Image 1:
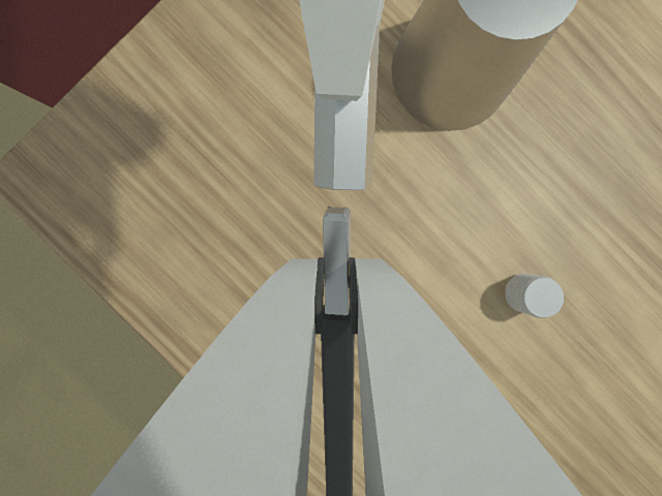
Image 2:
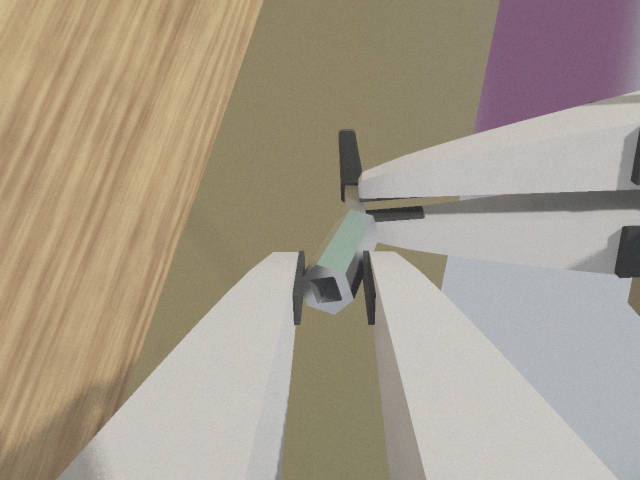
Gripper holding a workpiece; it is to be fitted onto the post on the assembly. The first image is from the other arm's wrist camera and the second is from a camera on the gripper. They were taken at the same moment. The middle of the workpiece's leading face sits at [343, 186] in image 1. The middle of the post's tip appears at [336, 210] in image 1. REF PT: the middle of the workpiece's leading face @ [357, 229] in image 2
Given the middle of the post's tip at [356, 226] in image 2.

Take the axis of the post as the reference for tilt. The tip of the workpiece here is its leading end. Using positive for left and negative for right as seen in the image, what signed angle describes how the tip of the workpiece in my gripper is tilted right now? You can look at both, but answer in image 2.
-15°
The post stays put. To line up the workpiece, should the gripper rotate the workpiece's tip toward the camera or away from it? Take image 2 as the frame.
Rotate the tip 2° toward the camera.
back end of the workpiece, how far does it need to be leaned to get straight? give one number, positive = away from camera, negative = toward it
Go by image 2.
+2°
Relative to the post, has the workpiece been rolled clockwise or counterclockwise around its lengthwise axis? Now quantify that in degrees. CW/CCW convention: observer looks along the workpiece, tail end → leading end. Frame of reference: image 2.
18° counterclockwise
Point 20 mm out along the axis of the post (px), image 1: [336, 128]
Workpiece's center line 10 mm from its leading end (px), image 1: [344, 143]
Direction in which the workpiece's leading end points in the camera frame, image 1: [-0.03, 0.97, 0.25]
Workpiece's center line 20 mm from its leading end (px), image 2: [341, 260]
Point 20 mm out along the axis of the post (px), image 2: [359, 256]
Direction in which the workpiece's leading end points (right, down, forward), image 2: [0.28, -0.43, 0.86]
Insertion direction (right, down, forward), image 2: [0.02, -0.45, 0.89]
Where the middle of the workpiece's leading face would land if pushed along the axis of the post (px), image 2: [356, 221]
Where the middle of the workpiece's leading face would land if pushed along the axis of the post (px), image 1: [343, 210]
